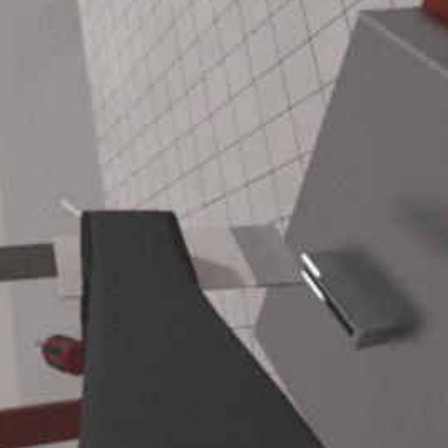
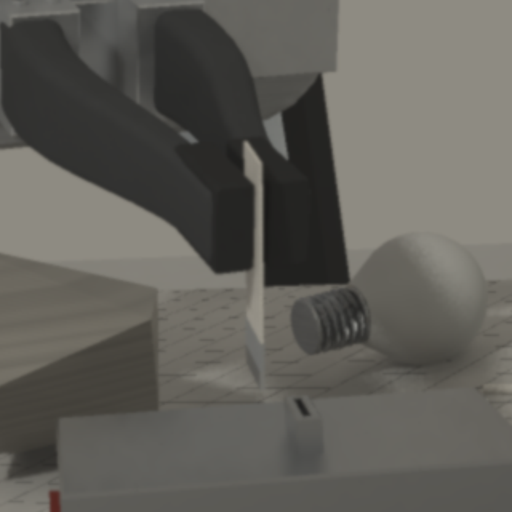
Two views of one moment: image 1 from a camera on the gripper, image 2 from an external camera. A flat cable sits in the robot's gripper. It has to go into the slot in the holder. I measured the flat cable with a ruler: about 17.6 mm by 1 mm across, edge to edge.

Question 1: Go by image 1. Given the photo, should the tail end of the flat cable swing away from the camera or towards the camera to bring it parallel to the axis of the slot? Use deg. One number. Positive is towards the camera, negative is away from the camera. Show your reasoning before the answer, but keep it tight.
If it were straight, the flat cable would be seen about 59° from end-on
It's seen about 66° from end-on
Its tail end leans 66 - 59 = 7° away from the camera, so its leading end points towards the camera
Answer: 7

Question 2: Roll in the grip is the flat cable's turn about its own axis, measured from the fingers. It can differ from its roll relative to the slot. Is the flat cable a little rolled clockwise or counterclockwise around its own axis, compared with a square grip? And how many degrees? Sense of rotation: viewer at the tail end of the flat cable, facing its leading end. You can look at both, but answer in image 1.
clockwise, 11 degrees

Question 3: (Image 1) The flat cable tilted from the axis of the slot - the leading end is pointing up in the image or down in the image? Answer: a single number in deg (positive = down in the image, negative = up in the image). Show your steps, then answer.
Leading end at (290, 253)
30 mm back along its center line: (143, 261)
If it were straight, that would be at (150, 274)
The difference has a component of 15.5 px up in the image
At about 5.2 px/mm, that's 15.5 / 5.2 = 3.0 mm
Its tail end leans asin(3.0 / 30) = 6° that way, so its leading end points down in the image
Answer: 6

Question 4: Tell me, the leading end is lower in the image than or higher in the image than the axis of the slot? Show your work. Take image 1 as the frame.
Leading end at (290, 253), slot at (326, 299)
Gap along the axis ≈ 8.3 mm
Pushed straight in, it lands at (326, 247)
Its miss has a component of 51.8 px up in the image
Scale that way ≈ 4.98 px/mm
Offset = 51.8 / 4.98 = 10.4 mm
Answer: higher

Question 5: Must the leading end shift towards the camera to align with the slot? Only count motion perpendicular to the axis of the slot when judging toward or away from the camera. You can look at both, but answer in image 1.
no

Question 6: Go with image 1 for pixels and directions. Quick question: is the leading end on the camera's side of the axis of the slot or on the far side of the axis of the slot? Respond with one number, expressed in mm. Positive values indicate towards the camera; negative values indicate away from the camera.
4.3

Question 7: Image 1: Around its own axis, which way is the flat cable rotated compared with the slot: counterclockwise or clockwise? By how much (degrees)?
counterclockwise, 4 degrees

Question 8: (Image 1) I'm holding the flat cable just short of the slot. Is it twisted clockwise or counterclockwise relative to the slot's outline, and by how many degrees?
Counterclockwise, 4 degrees.
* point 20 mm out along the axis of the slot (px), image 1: (239, 315)
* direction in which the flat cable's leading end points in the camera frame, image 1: [0.99, -0.04, 0.10]
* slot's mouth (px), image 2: (302, 406)
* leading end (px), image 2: (255, 375)
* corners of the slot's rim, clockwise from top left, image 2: (293, 397), (301, 397), (311, 415), (304, 416)
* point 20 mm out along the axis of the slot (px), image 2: (297, 312)
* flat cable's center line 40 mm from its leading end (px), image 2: (253, 187)
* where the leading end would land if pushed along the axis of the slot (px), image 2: (257, 415)
